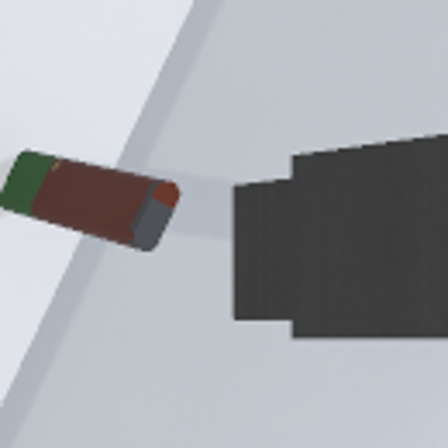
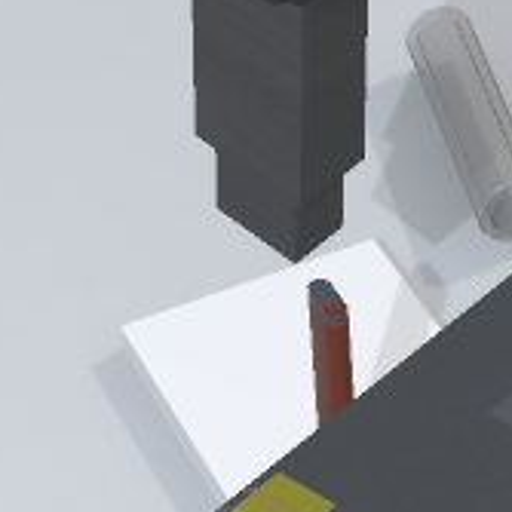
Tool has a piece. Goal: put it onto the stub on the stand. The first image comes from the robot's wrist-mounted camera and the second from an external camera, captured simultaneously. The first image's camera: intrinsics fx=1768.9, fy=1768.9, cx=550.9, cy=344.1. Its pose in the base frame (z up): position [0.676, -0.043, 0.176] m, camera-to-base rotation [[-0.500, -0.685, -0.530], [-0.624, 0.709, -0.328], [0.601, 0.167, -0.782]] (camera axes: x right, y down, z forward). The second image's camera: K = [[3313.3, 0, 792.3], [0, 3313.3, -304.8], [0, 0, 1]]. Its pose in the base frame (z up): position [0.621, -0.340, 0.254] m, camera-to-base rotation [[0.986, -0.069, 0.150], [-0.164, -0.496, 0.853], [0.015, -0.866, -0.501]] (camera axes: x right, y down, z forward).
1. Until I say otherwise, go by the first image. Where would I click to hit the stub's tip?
[157, 216]
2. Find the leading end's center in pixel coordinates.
[265, 254]
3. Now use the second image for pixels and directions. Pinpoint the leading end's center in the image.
[279, 217]
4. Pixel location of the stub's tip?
[327, 297]
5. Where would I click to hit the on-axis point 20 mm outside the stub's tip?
[316, 138]
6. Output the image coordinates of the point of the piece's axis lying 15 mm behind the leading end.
[279, 112]
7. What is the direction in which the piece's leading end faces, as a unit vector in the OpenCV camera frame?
[-0.10, 0.77, 0.64]
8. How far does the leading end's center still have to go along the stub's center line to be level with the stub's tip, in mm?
12.1 mm
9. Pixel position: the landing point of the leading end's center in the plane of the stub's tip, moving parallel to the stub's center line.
[287, 313]
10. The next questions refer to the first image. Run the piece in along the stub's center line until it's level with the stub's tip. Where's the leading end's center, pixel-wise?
[200, 236]
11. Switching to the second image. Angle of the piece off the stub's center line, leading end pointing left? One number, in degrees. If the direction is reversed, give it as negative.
+3
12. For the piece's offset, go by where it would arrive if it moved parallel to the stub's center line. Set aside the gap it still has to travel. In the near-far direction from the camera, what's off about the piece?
It's too near the camera.
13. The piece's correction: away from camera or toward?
Away from the camera.
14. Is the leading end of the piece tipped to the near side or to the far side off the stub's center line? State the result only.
far side
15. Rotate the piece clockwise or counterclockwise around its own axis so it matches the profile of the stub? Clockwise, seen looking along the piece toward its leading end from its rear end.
clockwise
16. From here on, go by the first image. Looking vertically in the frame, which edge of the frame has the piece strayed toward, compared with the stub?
The bottom edge
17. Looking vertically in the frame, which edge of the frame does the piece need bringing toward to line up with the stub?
The top edge
